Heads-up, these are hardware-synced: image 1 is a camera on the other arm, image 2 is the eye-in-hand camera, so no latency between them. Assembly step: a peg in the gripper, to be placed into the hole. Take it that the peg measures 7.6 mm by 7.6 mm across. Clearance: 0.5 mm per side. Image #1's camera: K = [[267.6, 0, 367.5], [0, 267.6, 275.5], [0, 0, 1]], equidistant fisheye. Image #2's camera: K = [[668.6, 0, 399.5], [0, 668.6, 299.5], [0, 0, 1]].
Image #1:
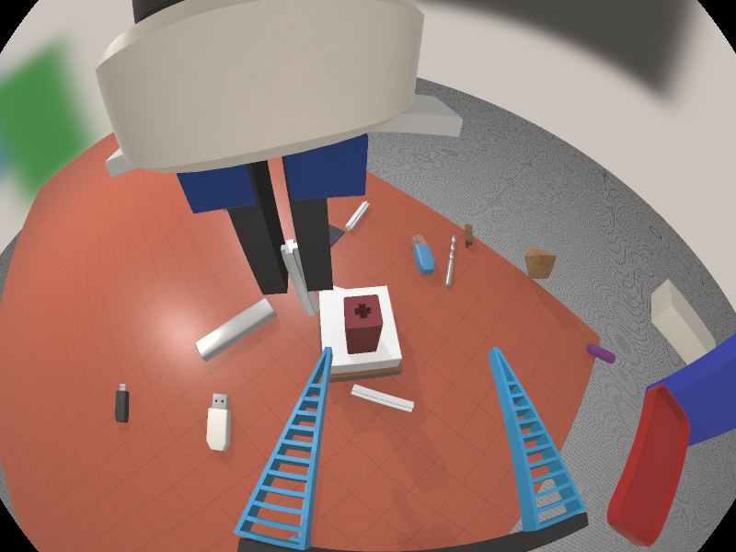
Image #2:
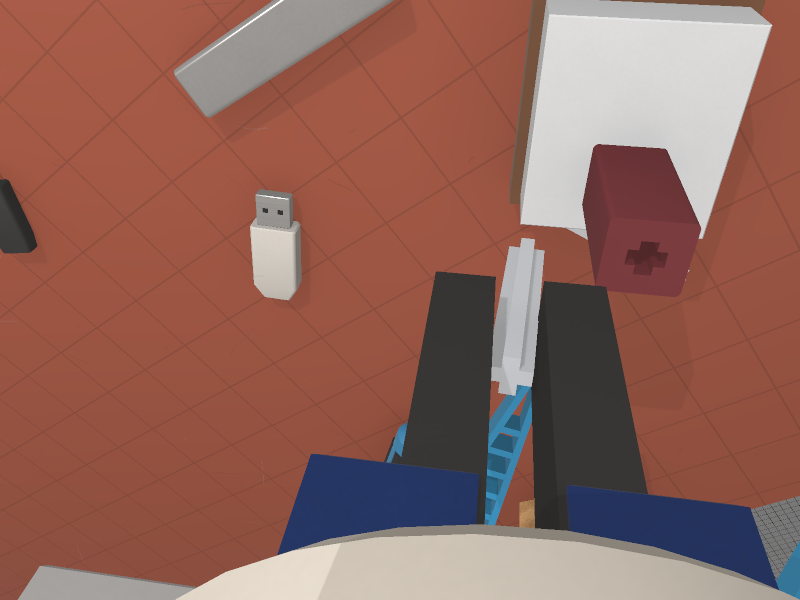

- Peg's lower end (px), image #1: [311, 309]
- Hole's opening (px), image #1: [362, 310]
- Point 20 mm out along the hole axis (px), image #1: [364, 290]
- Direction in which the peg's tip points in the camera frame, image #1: [0.03, 0.64, 0.77]
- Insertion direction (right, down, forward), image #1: [-0.06, 0.59, 0.81]
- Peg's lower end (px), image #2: [526, 254]
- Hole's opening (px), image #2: [646, 258]
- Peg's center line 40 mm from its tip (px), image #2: [511, 359]
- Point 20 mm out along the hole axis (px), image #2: [661, 312]
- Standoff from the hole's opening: 4.3 mm
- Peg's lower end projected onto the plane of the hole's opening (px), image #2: [525, 244]
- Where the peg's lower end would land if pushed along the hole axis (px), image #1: [312, 313]
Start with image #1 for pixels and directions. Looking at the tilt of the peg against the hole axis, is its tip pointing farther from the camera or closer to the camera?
Closer
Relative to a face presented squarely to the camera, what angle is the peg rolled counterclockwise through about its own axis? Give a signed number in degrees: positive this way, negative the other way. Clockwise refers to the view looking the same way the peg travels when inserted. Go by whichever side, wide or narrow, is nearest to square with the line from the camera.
-16.2
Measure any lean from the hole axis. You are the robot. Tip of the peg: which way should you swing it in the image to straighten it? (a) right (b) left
b
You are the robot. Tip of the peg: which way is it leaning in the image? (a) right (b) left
a
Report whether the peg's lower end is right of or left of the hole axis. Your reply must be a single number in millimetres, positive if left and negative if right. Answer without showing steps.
+26.6
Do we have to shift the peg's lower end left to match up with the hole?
No
